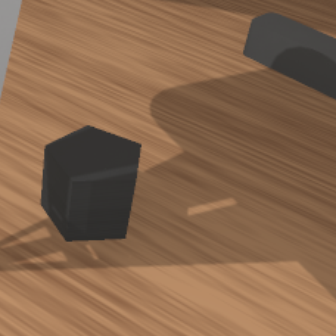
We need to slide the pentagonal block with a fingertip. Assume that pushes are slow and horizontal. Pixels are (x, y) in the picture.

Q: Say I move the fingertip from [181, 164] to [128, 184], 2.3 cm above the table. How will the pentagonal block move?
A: It slides, and turns clockwise by about 20° (seen from above).
